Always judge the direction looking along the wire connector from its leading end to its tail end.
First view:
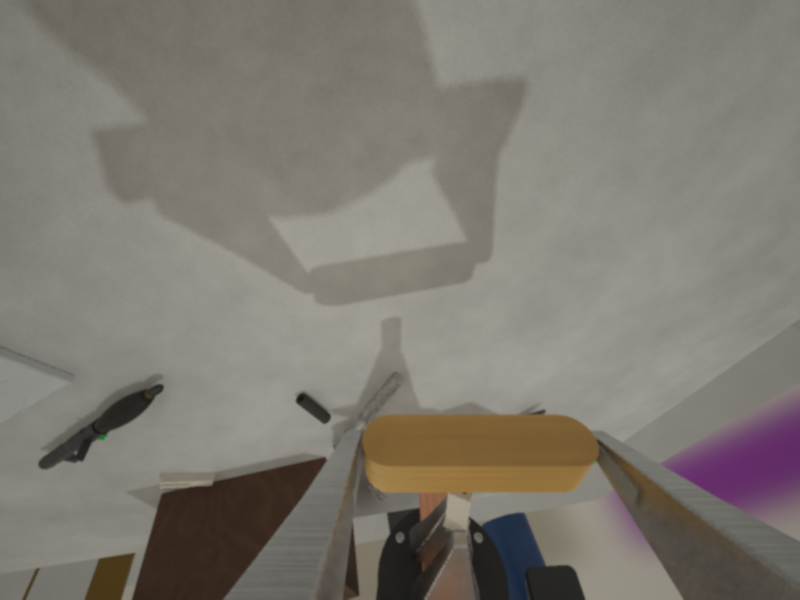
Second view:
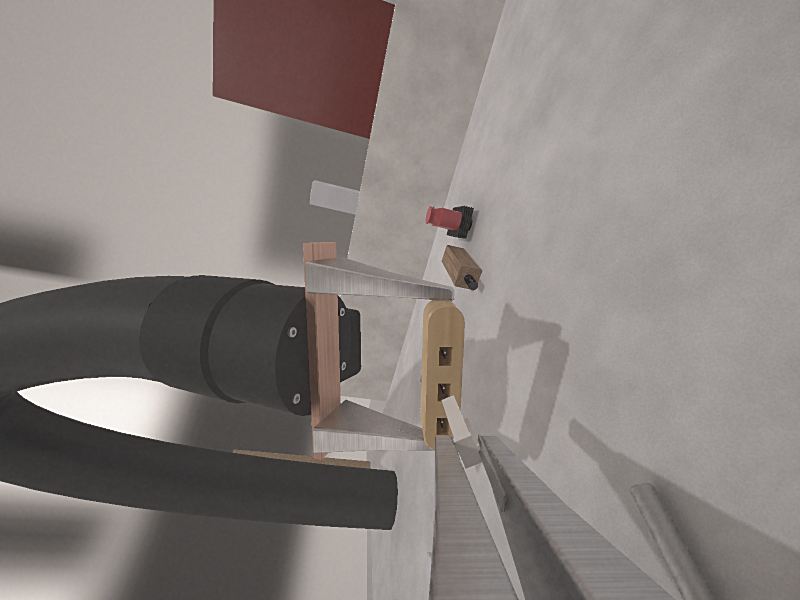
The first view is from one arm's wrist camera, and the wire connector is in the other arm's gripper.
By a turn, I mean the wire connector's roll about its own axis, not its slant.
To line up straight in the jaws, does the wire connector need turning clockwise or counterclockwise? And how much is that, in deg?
24° counterclockwise
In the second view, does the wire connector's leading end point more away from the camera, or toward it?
away
